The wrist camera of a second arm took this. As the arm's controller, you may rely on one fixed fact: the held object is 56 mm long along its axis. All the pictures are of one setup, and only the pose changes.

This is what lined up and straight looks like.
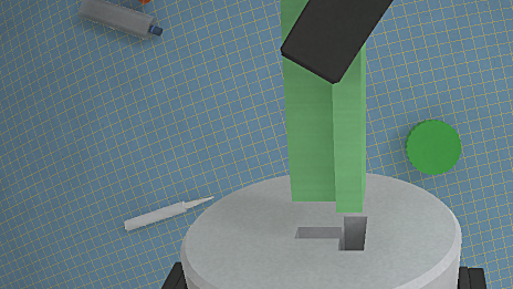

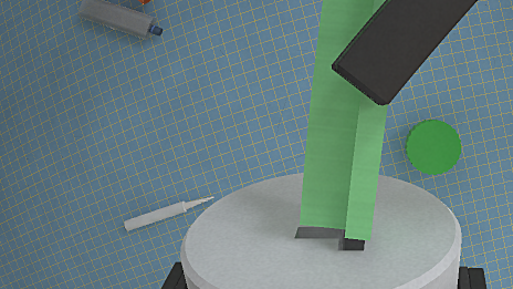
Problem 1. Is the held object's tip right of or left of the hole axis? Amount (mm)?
1.2 mm right

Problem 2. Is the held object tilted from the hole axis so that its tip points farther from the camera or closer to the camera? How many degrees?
9° closer

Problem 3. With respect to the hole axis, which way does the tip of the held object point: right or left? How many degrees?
8° left

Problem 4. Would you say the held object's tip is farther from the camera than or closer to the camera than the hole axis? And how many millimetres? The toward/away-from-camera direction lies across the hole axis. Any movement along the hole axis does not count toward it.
2.7 mm closer

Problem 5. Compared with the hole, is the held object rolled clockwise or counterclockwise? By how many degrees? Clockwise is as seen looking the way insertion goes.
0°

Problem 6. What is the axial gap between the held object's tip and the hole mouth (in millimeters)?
3.1

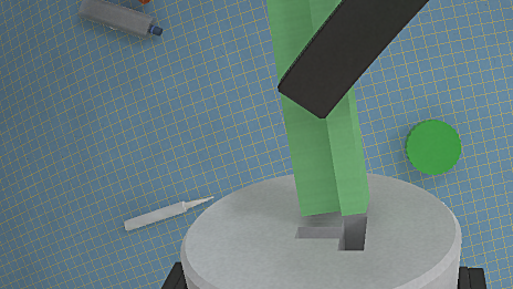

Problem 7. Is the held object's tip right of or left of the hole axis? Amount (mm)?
1.2 mm right

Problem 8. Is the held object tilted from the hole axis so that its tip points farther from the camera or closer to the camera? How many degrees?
14° closer

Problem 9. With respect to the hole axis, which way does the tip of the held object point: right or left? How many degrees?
7° right

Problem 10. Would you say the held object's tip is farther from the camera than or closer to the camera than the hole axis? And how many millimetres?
6.0 mm farther

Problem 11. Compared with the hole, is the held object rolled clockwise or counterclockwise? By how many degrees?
0°

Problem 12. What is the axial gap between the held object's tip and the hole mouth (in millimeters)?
2.3

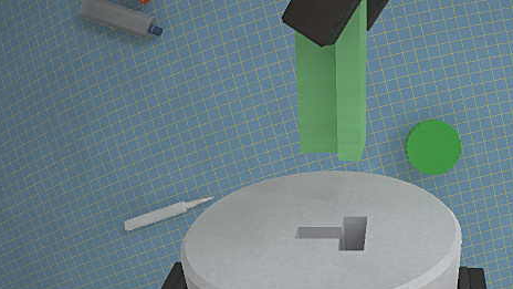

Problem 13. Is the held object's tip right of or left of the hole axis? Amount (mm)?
1.2 mm right

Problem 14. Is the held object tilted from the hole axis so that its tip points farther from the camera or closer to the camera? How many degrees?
0°

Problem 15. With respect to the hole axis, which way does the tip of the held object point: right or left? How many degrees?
0°

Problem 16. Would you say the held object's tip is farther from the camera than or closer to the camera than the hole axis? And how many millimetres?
18.9 mm farther

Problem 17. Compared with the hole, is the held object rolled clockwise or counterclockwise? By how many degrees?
2° clockwise

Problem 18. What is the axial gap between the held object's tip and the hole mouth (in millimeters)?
11.2

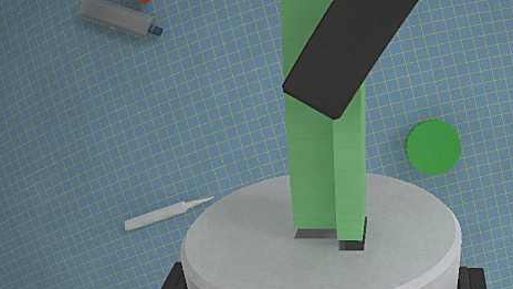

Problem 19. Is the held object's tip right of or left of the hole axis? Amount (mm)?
0.1 mm left

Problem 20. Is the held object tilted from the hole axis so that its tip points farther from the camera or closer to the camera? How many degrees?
0°

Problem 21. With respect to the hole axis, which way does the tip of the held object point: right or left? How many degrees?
0°

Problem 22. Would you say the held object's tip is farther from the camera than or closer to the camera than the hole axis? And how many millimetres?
0.1 mm farther

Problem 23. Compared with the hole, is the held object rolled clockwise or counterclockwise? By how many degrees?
0°

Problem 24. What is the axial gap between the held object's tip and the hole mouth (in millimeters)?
2.1

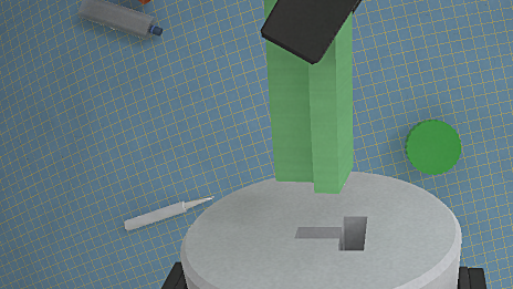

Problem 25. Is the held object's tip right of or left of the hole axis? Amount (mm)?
3.1 mm left

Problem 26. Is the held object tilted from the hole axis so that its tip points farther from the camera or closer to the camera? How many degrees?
0°

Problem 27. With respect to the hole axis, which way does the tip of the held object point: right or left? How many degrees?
0°

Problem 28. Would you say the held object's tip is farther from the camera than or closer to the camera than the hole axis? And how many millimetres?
3.1 mm farther

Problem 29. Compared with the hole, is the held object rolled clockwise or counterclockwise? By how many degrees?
7° clockwise

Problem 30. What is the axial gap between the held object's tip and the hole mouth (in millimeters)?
11.1

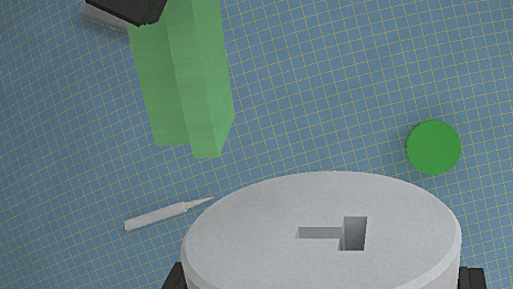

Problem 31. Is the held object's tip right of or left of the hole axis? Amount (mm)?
25.4 mm left

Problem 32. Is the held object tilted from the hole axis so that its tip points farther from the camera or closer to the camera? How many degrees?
14° farther

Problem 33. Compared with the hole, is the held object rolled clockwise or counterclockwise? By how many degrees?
2° counterclockwise

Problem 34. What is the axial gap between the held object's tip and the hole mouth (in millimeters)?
22.0

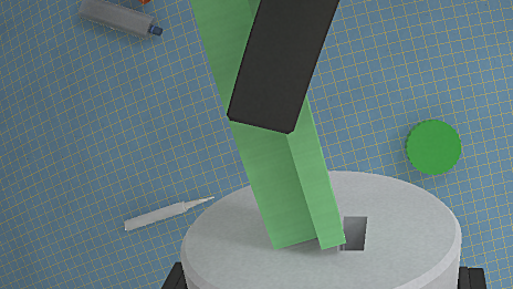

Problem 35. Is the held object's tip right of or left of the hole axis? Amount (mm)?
4.6 mm left

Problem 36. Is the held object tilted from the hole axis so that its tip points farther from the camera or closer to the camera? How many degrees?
2° farther

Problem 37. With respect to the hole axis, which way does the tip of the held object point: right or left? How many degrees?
12° right

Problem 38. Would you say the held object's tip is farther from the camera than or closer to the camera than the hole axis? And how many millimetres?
2.9 mm closer

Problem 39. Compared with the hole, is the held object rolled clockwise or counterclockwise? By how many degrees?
12° counterclockwise

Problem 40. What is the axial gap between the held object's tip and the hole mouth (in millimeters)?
1.6
